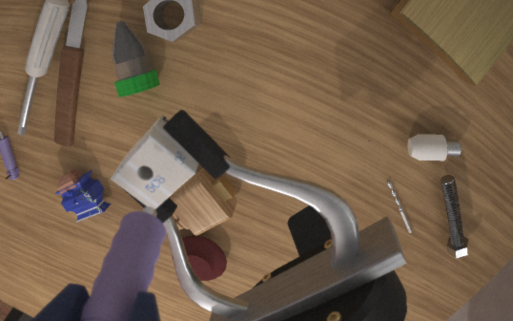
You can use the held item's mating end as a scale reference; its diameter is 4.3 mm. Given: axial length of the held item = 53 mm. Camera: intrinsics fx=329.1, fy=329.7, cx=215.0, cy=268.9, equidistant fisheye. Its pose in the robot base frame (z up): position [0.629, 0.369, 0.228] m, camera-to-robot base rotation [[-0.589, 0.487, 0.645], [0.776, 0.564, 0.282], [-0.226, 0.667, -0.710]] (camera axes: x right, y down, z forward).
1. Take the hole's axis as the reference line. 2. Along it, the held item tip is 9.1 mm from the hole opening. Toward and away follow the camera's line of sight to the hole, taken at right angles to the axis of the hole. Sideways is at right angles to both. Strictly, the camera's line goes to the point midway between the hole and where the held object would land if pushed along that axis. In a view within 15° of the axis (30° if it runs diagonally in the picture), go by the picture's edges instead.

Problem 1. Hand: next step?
Move the held item 6.0 mm left and 5.0 mm towards the camera. Then push it straight in.
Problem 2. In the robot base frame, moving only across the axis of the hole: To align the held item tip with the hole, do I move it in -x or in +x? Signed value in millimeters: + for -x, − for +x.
4.0
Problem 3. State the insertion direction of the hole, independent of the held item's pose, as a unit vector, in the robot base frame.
[0.00, -0.15, -0.99]
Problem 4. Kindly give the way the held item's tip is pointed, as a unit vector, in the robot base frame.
[0.00, -0.15, -0.99]
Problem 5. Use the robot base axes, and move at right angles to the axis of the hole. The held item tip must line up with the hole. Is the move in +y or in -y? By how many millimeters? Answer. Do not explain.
-y, 6.6 mm
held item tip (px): (149, 211)
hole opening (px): (145, 173)
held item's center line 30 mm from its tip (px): (118, 296)
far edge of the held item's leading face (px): (147, 216)
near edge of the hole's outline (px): (147, 167)
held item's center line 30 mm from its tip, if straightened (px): (117, 295)
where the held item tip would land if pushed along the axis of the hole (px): (157, 193)
